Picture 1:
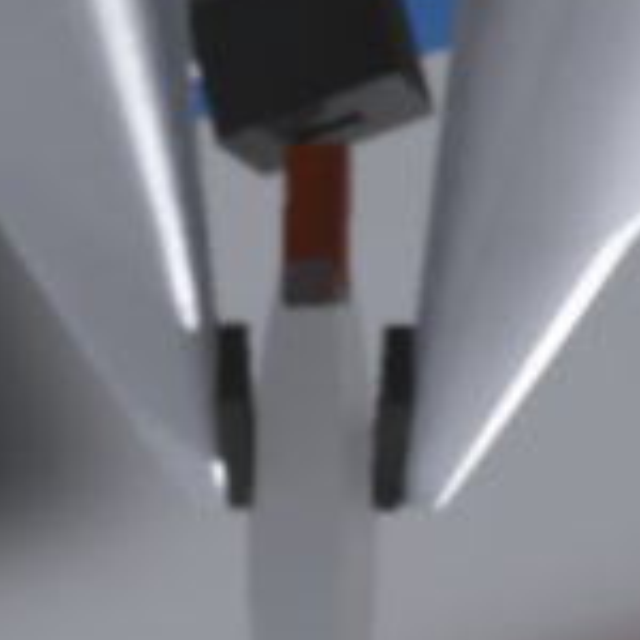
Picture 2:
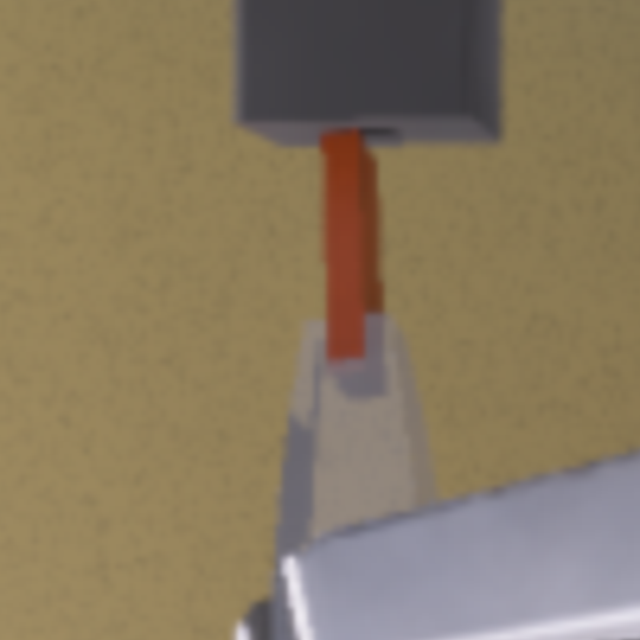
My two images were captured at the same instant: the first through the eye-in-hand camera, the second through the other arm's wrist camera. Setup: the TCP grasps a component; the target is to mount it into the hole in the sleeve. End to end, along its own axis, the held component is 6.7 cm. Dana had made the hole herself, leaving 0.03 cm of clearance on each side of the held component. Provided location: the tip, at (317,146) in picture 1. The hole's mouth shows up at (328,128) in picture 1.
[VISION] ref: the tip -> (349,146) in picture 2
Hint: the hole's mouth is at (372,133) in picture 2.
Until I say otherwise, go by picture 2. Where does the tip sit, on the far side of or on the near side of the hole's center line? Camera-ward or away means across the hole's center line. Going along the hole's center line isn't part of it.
Near side
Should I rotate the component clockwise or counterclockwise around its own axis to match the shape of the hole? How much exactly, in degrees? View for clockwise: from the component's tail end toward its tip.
4 degrees clockwise
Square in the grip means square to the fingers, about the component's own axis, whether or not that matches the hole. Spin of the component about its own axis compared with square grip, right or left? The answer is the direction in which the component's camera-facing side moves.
Left
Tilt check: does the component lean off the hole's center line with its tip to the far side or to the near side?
Far side
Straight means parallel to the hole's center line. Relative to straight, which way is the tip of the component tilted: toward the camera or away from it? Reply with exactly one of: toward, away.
away
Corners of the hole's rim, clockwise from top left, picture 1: (290,136), (356,111), (365,119), (300,143)
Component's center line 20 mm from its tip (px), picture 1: (314,395)
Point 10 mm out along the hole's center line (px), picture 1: (360,248)
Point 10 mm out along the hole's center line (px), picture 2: (372,327)
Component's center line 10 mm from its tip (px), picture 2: (356,334)
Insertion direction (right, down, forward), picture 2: [0.00, -1.00, 0.09]
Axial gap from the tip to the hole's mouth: 0.8 mm
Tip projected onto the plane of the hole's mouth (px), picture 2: (349,131)
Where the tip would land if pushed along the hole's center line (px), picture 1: (314,137)
